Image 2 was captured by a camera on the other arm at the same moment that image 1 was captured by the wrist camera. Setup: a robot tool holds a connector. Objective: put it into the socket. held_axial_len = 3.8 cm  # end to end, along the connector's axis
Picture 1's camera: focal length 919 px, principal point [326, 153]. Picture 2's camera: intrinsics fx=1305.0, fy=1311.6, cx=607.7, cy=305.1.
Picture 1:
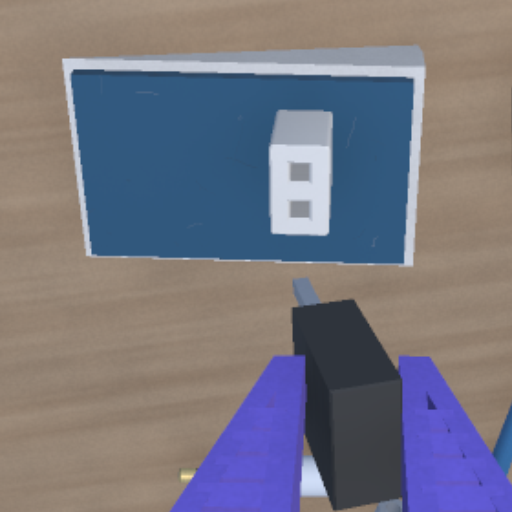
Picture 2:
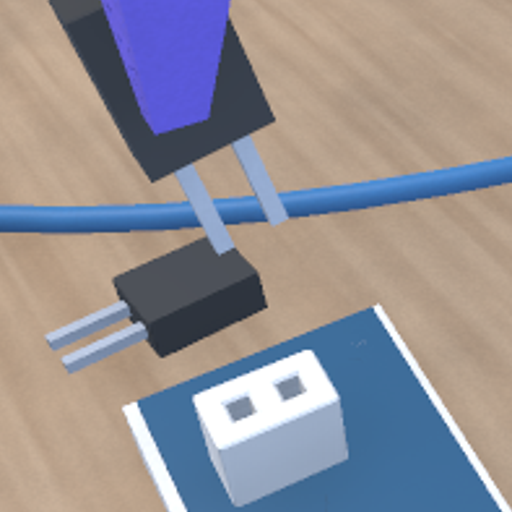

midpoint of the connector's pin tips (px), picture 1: [301, 307]
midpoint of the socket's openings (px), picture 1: [299, 192]
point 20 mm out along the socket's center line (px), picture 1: [291, 249]
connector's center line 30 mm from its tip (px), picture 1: [351, 411]
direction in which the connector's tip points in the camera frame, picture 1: [-0.24, -0.29, 0.93]
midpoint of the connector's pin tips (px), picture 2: [251, 232]
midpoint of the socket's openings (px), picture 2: [266, 396]
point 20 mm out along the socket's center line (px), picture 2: [246, 311]
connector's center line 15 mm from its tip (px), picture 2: [205, 141]
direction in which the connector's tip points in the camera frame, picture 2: [0.21, 0.74, 0.64]
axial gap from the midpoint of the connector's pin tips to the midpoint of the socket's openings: 32.0 mm
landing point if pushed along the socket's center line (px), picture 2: [281, 376]
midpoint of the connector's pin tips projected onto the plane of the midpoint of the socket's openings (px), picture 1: [311, 208]
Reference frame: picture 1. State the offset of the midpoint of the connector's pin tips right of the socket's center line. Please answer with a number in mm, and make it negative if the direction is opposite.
2.7
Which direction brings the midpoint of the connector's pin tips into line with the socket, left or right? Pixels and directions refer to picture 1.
left
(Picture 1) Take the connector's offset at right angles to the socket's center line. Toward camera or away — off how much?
3.2 mm away from the camera.
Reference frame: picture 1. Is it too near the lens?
No
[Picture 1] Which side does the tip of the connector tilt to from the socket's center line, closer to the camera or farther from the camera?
farther
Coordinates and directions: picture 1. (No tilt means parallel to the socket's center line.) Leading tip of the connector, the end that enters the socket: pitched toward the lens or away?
Away
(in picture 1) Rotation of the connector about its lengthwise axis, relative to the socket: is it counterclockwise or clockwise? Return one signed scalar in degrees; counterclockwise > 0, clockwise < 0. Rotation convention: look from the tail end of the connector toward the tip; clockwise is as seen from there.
1.7
